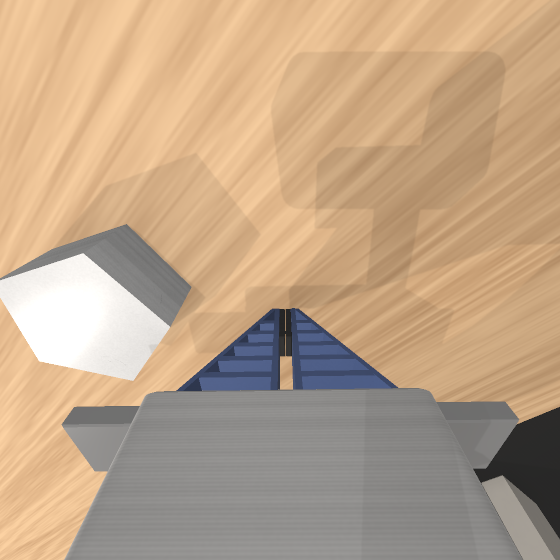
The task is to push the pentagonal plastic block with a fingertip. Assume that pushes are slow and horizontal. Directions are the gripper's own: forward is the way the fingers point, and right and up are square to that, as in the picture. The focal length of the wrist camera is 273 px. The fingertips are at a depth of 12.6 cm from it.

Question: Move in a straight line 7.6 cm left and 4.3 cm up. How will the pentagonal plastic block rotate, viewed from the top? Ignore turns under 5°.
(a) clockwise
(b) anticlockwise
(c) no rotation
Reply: b

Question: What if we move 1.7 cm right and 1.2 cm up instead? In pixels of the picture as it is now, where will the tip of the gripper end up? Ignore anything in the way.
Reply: (322, 296)
